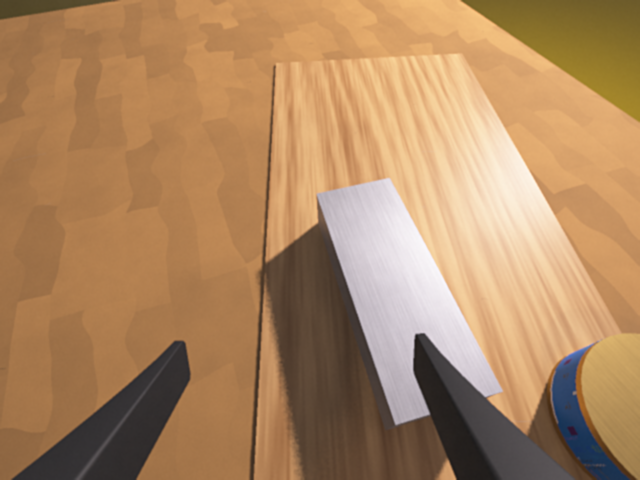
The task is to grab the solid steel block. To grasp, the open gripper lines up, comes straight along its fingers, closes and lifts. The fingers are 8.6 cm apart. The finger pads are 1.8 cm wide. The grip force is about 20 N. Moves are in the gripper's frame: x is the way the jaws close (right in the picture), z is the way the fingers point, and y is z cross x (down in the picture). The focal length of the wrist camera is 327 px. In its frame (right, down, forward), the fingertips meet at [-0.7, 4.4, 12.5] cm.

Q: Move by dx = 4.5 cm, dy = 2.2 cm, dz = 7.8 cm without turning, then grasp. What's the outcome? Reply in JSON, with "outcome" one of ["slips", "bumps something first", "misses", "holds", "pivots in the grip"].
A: {"outcome": "bumps something first"}

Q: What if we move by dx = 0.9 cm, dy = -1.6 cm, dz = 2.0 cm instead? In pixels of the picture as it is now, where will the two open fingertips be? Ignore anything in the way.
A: [223, 296] and [424, 290]

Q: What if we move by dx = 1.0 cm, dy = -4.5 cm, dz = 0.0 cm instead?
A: [197, 244] and [447, 236]

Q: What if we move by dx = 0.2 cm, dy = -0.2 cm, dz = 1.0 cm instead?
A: [202, 337] and [411, 331]

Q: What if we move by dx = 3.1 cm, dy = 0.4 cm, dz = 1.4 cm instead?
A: [273, 343] and [476, 337]
